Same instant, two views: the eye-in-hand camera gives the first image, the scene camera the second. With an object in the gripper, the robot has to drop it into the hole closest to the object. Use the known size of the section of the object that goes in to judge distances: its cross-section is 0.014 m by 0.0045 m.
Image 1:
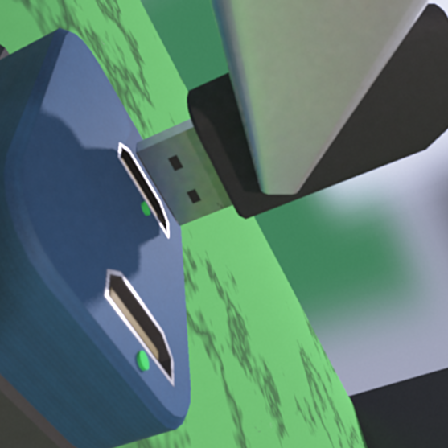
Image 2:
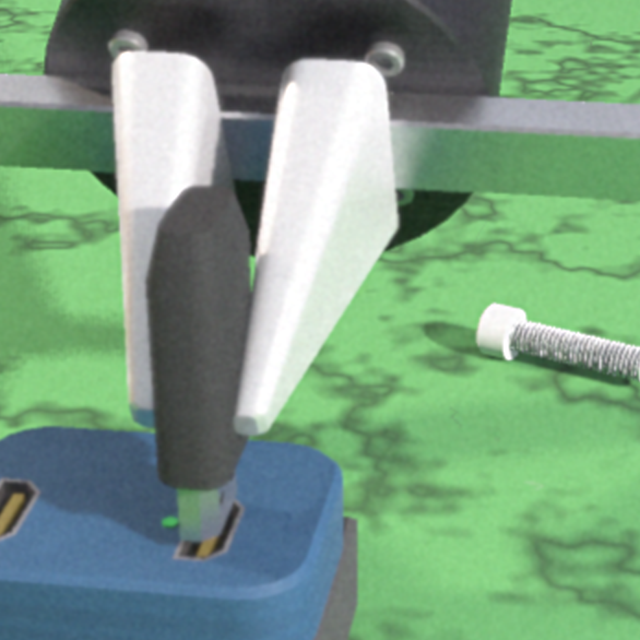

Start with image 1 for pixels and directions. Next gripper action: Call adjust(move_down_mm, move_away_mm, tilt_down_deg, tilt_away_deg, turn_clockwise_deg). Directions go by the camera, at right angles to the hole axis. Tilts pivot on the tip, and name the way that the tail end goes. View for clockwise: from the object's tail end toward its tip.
adjust(0.0, 0.0, 0, 0, 0)
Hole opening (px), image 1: (144, 187)
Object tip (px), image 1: (157, 182)
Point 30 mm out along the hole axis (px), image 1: (345, 102)
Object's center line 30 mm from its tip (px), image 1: (361, 96)
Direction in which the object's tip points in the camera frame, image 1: [-0.89, 0.36, 0.27]
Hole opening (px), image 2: (212, 527)
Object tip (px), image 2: (211, 513)
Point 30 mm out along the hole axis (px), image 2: (201, 312)
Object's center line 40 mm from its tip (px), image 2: (196, 219)
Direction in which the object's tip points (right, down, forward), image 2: [0.00, 0.89, 0.46]
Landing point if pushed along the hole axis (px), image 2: (211, 527)
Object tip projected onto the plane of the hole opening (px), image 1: (145, 188)
